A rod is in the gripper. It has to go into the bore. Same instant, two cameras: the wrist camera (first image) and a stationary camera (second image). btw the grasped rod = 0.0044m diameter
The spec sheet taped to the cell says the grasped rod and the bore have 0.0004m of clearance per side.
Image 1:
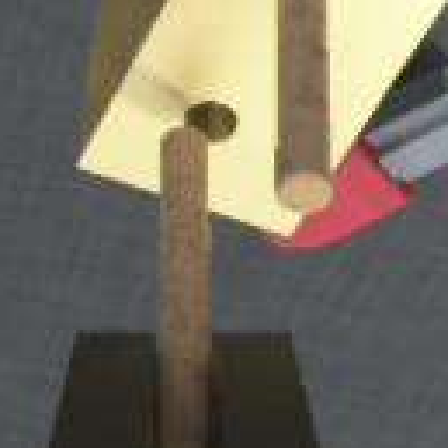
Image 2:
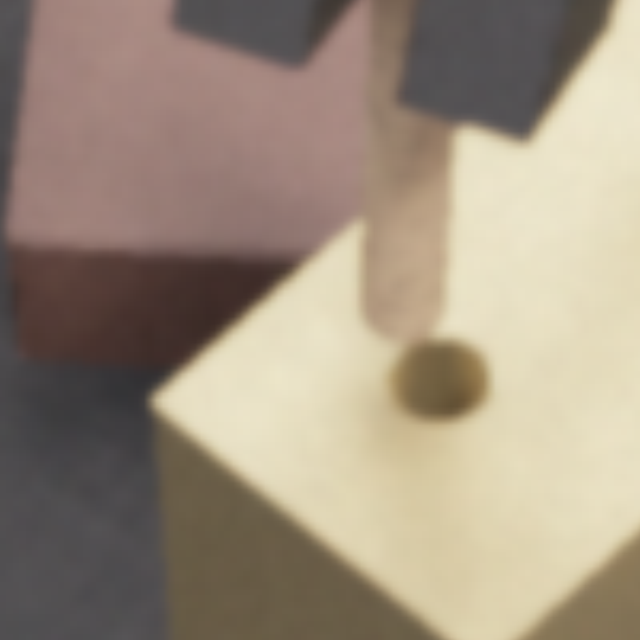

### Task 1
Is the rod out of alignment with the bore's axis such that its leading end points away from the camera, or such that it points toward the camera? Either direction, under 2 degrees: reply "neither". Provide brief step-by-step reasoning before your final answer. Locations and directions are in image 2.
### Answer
If it were straight, the rod would be seen about 34° from end-on
It's seen about 33° from end-on
Its rear end leans 34 - 33 = 1° toward the camera, so its leading end points away from the camera
So: neither
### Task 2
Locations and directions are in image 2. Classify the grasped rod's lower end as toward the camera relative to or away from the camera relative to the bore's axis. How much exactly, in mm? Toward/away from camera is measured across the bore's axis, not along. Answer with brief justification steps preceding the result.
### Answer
Image 2: leading end at [402, 309], bore at [440, 377]
Image 1: leading end at [184, 140], bore at [210, 122]
Let g be the gap along the axis, d the offset away from image 2's camera, and s the offset to the right in image 2
s ≈ -1.8 mm
In image 2 it looks 3.4 mm out along the axis: 0.55 g + 0.83 d = 3.4
In image 1 it looks 1.8 mm out along the axis: 0.69 g - 0.67 d - 0.28 s = 1.8
Solving: g = 3.6 mm, d = 1.7 mm
So: 1.7 mm away
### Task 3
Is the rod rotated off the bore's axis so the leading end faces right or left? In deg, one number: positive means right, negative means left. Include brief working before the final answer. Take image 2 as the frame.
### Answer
Leading end at [402, 309]
10 mm back along its center line: [407, 195]
If it were straight, that would be at [399, 192]
The difference has a component of 7.9 px right
At about 20.95 px/mm, that's 7.9 / 20.95 = 0.4 mm
Its rear end leans asin(0.4 / 10) = 2° that way, so its leading end points left
So: -2
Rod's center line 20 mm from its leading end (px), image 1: [184, 307]
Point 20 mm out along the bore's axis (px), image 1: [203, 284]
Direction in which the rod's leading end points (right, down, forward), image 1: [0.00, -0.62, 0.79]
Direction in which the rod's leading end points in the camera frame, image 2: [-0.05, 0.47, 0.88]
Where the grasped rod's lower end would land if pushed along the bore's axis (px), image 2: [403, 349]
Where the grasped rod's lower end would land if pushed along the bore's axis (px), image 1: [185, 114]
